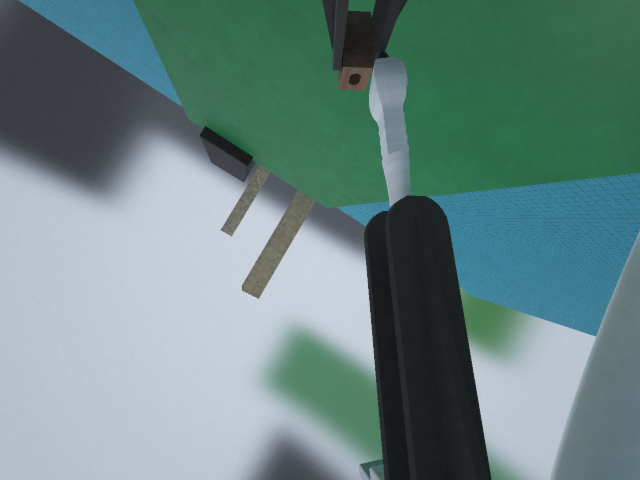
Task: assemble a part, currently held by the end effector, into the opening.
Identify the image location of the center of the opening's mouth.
(354, 79)

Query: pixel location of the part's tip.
(382, 56)

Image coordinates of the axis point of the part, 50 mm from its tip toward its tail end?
(396, 165)

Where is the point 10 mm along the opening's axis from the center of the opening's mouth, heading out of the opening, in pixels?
(355, 98)

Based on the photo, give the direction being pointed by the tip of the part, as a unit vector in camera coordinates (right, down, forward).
[-0.07, -0.98, 0.17]

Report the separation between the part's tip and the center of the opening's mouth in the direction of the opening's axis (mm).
2 mm

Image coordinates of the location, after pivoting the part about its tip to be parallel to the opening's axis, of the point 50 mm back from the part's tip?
(386, 168)

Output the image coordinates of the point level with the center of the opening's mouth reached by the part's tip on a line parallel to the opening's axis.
(382, 51)

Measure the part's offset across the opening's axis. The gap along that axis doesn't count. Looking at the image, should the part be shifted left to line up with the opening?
Yes

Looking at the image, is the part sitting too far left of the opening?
No

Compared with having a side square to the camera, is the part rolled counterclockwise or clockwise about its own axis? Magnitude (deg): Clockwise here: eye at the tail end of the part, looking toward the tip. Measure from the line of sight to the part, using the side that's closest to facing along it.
Clockwise, 14°

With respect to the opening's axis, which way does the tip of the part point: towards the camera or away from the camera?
Away

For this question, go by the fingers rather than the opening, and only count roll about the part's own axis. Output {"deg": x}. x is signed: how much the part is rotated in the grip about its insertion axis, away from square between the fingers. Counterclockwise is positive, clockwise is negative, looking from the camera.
{"deg": 16}

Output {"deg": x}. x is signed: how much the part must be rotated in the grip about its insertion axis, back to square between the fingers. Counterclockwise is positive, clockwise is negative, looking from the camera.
{"deg": -16}

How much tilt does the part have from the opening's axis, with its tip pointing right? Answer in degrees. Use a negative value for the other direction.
-4

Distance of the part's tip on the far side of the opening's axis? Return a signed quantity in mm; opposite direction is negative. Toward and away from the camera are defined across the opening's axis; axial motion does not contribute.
-16

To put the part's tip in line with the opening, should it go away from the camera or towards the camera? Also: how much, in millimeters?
Away, 16 mm
